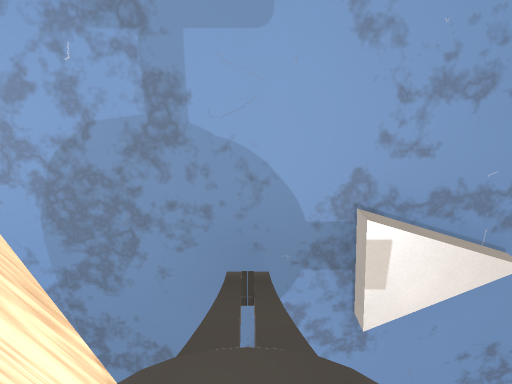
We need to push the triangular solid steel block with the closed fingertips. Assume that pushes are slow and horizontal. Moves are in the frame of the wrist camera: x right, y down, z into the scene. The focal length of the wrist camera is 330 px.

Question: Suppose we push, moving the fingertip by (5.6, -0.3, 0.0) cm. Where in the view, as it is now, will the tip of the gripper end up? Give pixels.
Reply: (376, 268)

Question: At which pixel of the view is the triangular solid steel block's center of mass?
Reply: (412, 267)

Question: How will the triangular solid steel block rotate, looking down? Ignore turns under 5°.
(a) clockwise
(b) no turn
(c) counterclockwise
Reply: b

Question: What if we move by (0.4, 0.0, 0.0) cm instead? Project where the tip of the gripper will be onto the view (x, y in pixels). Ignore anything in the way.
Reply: (255, 274)
